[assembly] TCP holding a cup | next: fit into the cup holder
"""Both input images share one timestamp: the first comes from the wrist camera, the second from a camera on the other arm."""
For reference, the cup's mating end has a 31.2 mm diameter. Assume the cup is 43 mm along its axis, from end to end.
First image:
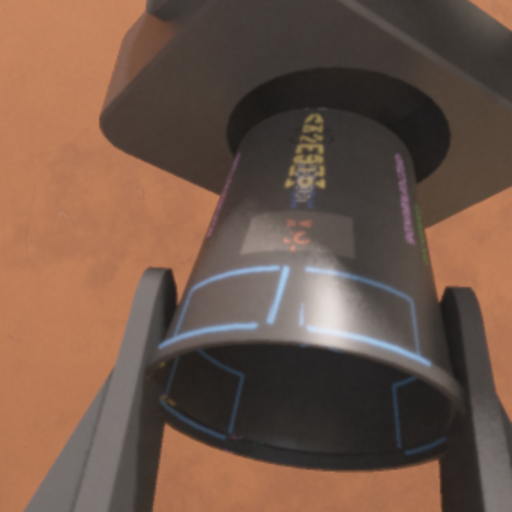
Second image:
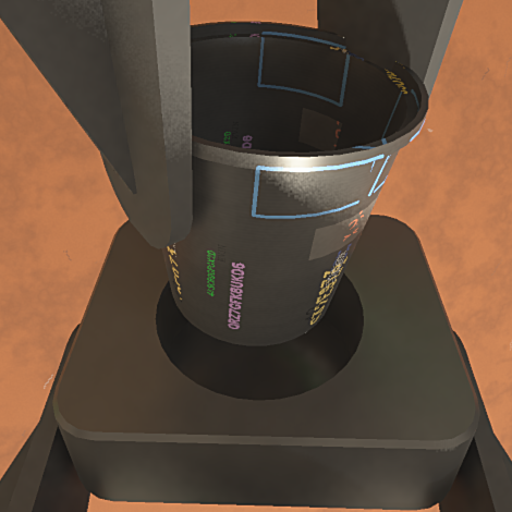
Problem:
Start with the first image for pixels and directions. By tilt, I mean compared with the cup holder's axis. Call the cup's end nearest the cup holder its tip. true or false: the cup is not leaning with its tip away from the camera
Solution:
false
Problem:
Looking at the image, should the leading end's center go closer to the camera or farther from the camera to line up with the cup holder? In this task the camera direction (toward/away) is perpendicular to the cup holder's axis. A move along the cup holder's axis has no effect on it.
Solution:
closer
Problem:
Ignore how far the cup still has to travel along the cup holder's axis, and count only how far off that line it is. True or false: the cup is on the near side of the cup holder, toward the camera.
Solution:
False
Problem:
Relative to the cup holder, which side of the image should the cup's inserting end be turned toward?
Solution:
Left
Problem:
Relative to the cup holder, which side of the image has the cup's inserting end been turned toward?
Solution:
Right
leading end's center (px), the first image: (323, 168)
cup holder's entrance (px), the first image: (336, 142)
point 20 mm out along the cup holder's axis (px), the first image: (334, 245)
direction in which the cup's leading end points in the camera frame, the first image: [0.13, -0.71, 0.69]
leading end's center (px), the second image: (251, 278)
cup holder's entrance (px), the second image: (259, 306)
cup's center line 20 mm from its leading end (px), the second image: (259, 197)
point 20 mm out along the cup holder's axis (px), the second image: (259, 224)
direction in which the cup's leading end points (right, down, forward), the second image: [-0.07, 0.81, 0.59]
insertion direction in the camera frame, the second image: [0.01, 0.82, 0.57]
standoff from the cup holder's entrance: 1.9 mm
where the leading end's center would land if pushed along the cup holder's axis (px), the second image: (251, 285)
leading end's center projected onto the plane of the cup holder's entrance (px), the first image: (324, 159)
